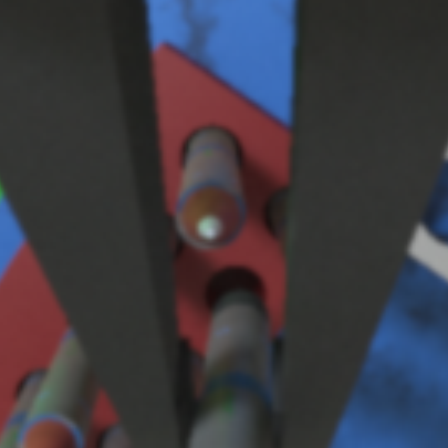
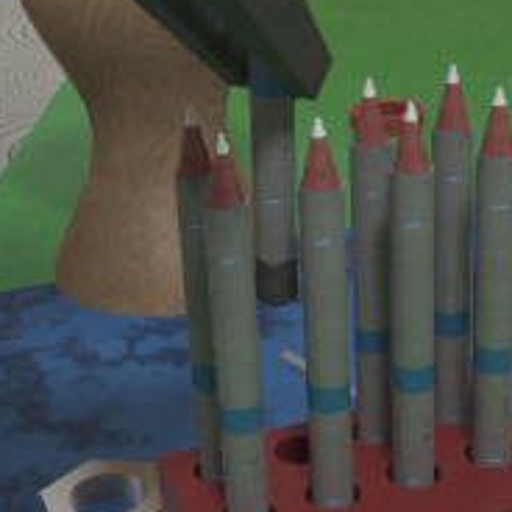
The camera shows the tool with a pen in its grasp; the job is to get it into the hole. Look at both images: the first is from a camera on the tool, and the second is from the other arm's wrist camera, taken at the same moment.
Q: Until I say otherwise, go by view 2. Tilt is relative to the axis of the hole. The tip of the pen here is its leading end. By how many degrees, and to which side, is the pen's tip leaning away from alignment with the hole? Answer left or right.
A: 2 degrees, left
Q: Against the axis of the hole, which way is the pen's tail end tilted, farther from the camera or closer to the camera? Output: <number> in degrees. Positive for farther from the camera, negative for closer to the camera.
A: -1
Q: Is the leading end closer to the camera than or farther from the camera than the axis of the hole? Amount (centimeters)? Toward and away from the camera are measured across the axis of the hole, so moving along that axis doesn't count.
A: Closer, 0.48 cm
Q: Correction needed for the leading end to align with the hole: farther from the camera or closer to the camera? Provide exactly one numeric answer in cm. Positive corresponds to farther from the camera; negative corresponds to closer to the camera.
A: +0.48
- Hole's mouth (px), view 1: [235, 295]
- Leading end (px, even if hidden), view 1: [241, 317]
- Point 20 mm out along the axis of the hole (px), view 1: [237, 318]
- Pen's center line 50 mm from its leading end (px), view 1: [234, 411]
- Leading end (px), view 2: [276, 299]
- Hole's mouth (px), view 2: [299, 449]
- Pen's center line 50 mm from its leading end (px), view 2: [271, 84]
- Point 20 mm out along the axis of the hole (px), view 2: [296, 377]
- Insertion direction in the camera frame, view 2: [0.07, 0.91, 0.41]
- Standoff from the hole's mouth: 4.29 cm
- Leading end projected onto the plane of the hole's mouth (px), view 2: [285, 461]
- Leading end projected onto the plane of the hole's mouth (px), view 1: [236, 266]
